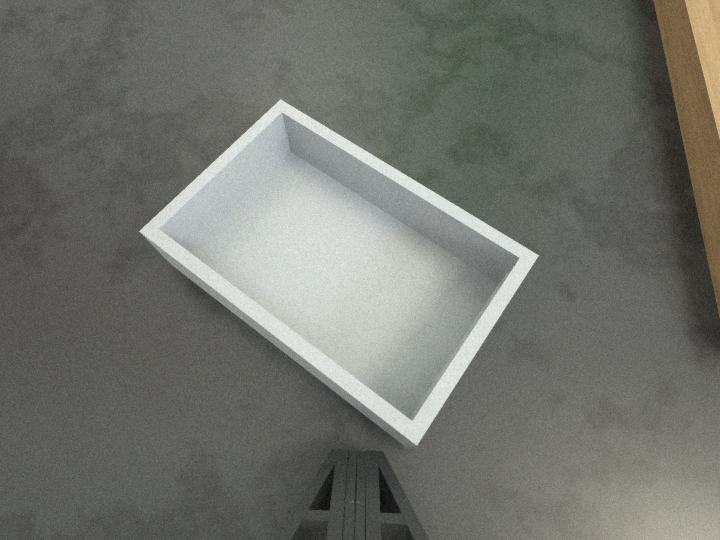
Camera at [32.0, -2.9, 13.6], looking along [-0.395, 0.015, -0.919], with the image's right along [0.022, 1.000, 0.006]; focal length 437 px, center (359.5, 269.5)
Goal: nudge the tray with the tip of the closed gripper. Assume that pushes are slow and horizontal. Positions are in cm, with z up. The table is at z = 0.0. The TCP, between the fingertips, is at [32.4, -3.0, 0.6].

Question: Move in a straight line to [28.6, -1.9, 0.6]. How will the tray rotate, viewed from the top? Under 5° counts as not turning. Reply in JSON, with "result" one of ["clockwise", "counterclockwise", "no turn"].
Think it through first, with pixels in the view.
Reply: The push goes from [356, 472] to [388, 334].
In the view, it goes mostly up.
The center of mass is at [339, 264].
The push's line passes right of the center of mass.
Pushing up, right of the center of mass, turns it counterclockwise.
Answer: {"result": "counterclockwise"}

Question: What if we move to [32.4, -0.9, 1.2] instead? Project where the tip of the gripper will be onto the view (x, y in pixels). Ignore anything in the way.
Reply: [434, 470]

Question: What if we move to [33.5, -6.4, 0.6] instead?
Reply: [224, 524]

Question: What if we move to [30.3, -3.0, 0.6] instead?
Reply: [355, 392]
